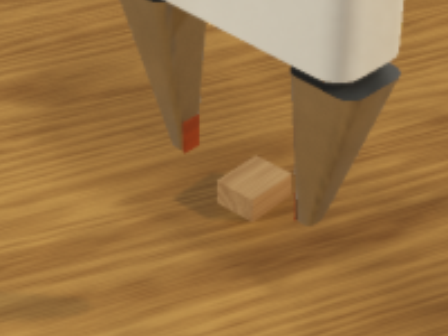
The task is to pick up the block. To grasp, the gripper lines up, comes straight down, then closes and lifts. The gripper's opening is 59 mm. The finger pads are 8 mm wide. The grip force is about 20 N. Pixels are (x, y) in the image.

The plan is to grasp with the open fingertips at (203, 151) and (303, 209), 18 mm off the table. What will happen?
The fingers miss it, and close on air.
